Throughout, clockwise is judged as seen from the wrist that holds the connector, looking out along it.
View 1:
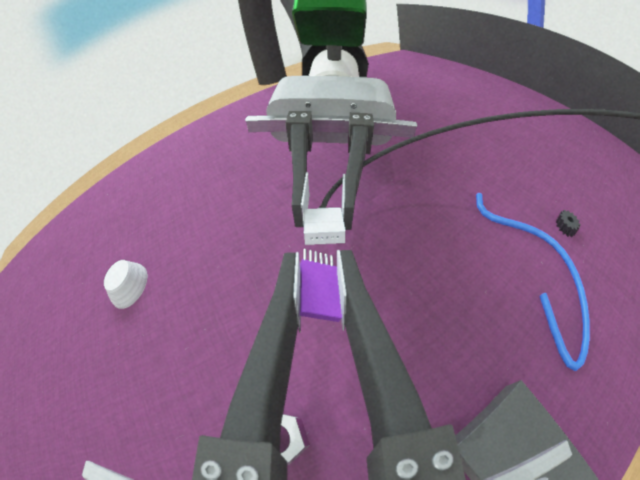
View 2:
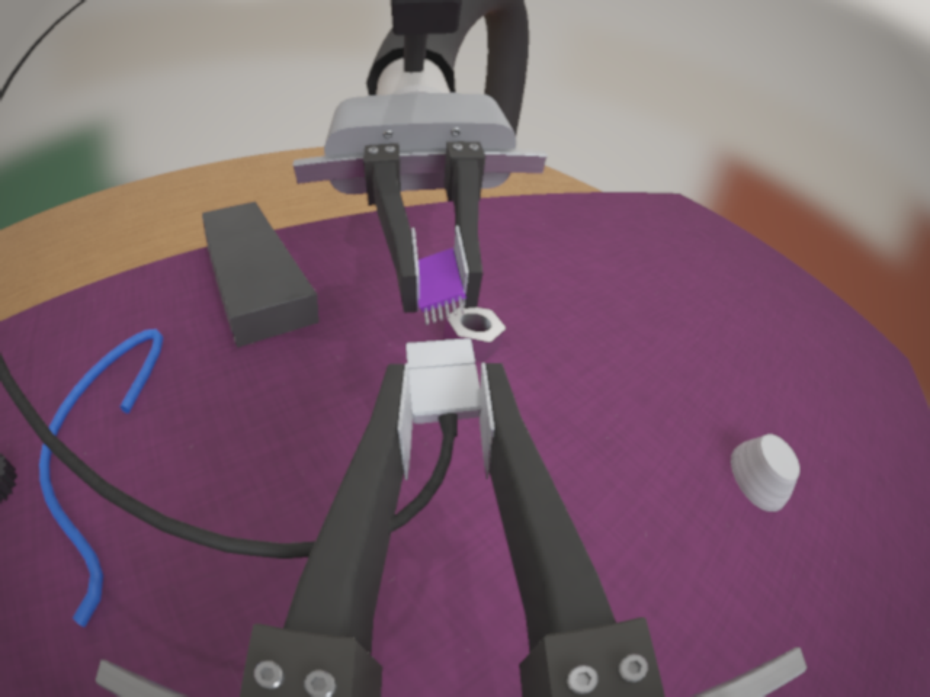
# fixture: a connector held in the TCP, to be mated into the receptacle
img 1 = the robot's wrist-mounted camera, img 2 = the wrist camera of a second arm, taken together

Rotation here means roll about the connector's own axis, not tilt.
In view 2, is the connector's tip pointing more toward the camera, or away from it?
Toward

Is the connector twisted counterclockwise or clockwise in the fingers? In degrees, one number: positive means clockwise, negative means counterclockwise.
21.5
